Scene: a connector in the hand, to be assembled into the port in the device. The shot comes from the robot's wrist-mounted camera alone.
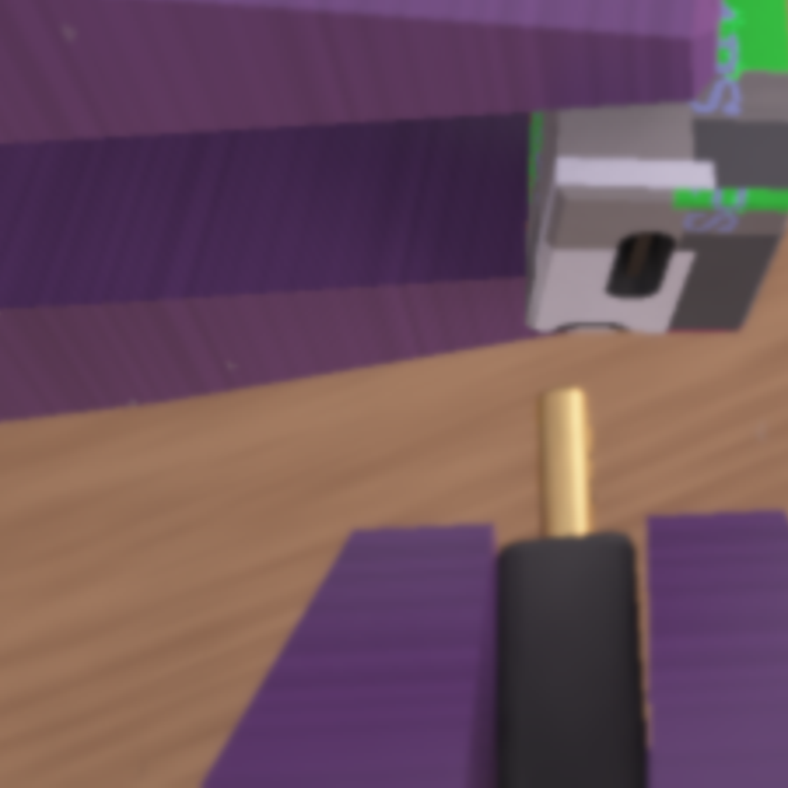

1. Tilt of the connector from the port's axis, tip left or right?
left
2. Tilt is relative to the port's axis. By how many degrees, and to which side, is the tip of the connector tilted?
3° to the left
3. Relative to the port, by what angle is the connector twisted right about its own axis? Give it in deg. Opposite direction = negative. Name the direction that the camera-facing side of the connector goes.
-8
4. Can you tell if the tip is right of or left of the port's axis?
left
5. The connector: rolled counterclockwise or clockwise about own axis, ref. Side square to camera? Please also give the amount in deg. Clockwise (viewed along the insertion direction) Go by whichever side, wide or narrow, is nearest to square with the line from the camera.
counterclockwise, 2 degrees
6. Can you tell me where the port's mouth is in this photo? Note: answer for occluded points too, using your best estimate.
[640, 266]
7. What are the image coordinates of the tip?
[563, 412]
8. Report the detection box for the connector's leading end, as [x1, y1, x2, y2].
[536, 384, 589, 438]
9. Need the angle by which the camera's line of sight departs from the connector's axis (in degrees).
73 degrees
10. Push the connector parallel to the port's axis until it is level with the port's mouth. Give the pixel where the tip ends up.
[565, 265]
